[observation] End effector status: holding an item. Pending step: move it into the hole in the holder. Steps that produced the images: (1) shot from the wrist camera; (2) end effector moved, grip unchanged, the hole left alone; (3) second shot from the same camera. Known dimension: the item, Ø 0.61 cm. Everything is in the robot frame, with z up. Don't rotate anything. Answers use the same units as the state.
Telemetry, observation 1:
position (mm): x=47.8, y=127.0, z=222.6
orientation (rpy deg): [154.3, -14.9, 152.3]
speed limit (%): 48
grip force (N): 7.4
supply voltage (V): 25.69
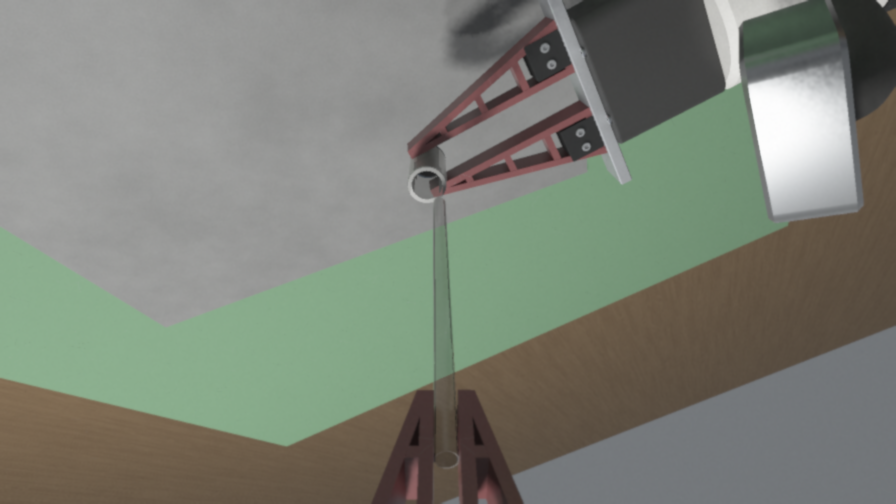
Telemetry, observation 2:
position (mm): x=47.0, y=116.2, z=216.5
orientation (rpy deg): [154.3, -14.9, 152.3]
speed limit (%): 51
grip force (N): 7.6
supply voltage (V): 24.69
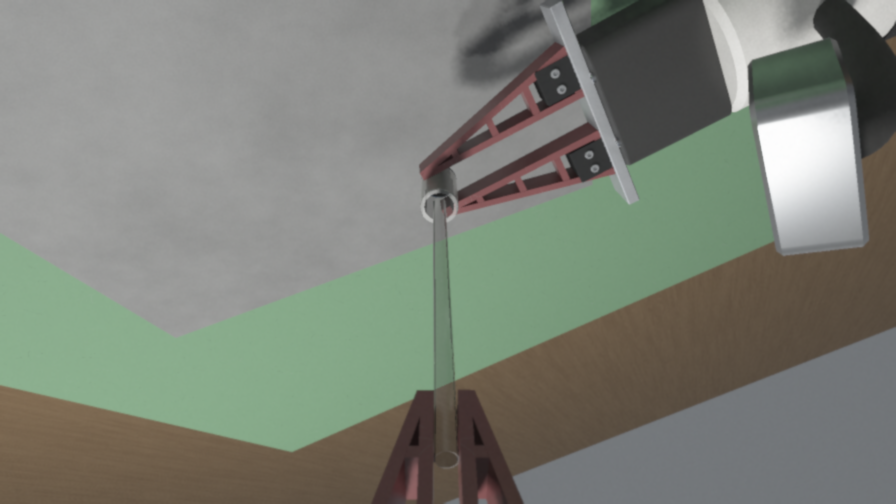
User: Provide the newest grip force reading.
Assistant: 7.6 N

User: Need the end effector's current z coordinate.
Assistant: 216.5

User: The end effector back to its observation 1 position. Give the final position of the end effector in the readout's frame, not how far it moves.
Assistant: x=47.8, y=127.0, z=222.6

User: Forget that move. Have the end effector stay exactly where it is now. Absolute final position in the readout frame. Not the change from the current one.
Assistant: x=47.0, y=116.2, z=216.5
